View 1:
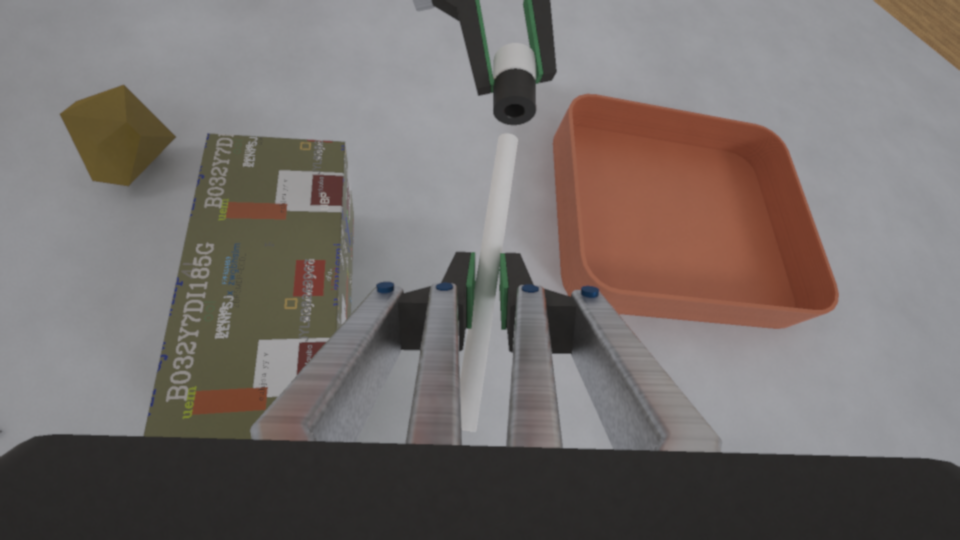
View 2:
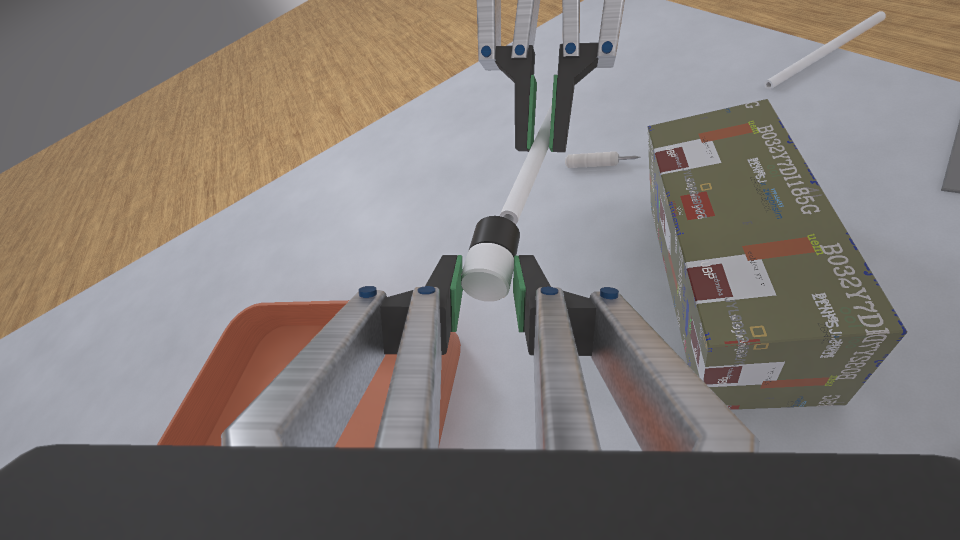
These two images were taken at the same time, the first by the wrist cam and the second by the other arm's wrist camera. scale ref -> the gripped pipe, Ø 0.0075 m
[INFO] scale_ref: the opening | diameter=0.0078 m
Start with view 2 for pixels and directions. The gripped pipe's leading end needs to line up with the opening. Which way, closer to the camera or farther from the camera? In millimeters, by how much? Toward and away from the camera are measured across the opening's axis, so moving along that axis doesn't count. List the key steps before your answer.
View 2: tip at (508, 218), opening at (497, 233)
View 1: tip at (508, 139), opening at (514, 111)
Let g be the gap along the axis, d the offset away from view 2's camera, and s the offset to the right in view 2
s ≈ 2.8 mm
In view 2 it looks 6.6 mm out along the axis: 0.7 g - 0.71 d + 0.01 s = 6.6
In view 1 it looks 10.1 mm out along the axis: 0.77 g + 0.63 d + 0.11 s = 10.1
Solving: g = 11.2 mm, d = 1.8 mm
Answer: Closer, 1.8 mm
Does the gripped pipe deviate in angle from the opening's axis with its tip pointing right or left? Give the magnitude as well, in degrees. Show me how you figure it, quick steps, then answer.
Tip at (508, 218)
50 mm back along its center line: (538, 150)
If it were straight, that would be at (525, 146)
The difference has a component of 13.8 px right
At about 2.17 px/mm, that's 13.8 / 2.17 = 6.4 mm
Its back end leans asin(6.4 / 50) = 7° that way, so its tip points left
Answer: Left, 7°
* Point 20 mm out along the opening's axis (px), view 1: (514, 155)
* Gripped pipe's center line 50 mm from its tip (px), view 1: (489, 261)
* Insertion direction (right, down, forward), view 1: [0.03, -0.94, 0.33]
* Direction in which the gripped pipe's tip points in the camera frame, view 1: [0.15, -0.94, 0.30]
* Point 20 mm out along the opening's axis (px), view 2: (506, 198)
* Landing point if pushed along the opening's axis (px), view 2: (504, 238)
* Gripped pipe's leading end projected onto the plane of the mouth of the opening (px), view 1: (508, 115)
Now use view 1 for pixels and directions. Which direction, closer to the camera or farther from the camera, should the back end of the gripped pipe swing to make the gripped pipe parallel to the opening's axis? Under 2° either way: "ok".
ok
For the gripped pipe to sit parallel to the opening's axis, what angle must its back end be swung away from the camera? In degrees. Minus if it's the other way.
-1
